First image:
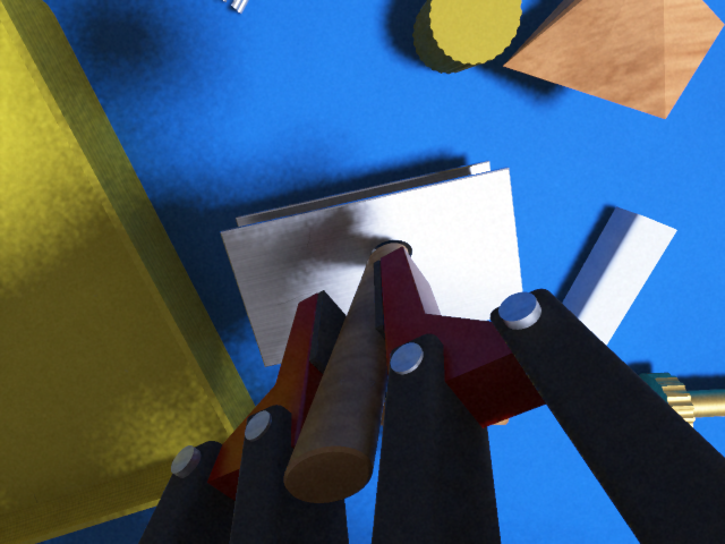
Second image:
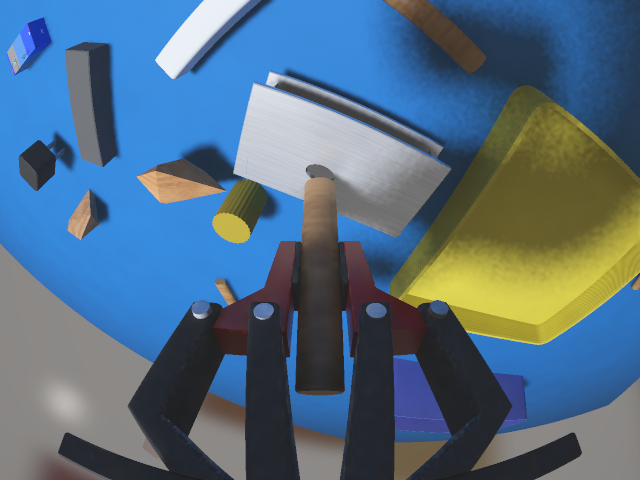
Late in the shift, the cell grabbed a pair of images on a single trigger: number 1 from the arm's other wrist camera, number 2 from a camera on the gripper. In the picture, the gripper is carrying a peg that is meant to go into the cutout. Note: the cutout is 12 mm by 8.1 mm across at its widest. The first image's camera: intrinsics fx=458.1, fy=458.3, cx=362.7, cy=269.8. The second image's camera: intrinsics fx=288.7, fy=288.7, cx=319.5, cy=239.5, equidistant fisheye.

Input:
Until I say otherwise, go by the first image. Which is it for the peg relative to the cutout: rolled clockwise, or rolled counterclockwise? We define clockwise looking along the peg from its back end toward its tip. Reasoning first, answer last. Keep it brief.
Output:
Across its tip, its midline runs from [381, 247] to [394, 268]
Matched to the cutout, that would run from [385, 246] to [390, 270]
So it's rolled about 20° counterclockwise
Answer: Counterclockwise
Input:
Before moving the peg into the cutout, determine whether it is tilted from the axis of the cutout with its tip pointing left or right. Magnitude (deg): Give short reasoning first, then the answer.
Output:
Tip at [387, 258]
50 mm back along its center line: [359, 361]
If it were straight, that would be at [413, 351]
The difference has a component of 55.4 px left
At about 6.12 px/mm, that's 55.4 / 6.12 = 9.1 mm
Its back end leans asin(9.1 / 50) = 10° that way, so its tip points right
Answer: Right, 10°
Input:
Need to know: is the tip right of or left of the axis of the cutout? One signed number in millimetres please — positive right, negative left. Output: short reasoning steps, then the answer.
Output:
Tip at [387, 258], cutout at [391, 254]
Gap along the axis ≈ 5.6 mm
Pushed straight in, it lands at [386, 252]
Its miss has a component of 4.6 px left
Scale that way ≈ 3.62 px/mm
Offset = 4.6 / 3.62 = 1.3 mm
Answer: -1.3
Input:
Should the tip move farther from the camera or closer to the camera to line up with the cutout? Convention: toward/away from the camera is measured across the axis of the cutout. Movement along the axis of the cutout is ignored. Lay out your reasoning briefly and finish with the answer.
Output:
The first image: tip at [387, 258], cutout at [391, 254]
The second image: tip at [320, 184], cutout at [320, 173]
Let g be the gap along the axis, d the offset away from the first image's camera, and s the offset to the right in the first image
s ≈ -1.3 mm
In the first image it looks 0.8 mm out along the axis: 0.31 g + 0.95 d + 0.02 s = 0.8
In the second image it looks 4.0 mm out along the axis: 0.57 g - 0.82 d - 0.02 s = 4.0
Solving: g = 5.6 mm, d = -1.0 mm
Answer: Farther
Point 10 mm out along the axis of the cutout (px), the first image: [395, 265]
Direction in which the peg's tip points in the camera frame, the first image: [0.14, -0.36, 0.92]
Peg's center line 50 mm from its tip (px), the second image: [320, 302]
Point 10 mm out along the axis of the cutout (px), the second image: [315, 188]
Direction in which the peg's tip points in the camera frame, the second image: [0.00, -0.76, 0.65]
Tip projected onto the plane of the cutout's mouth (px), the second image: [322, 176]
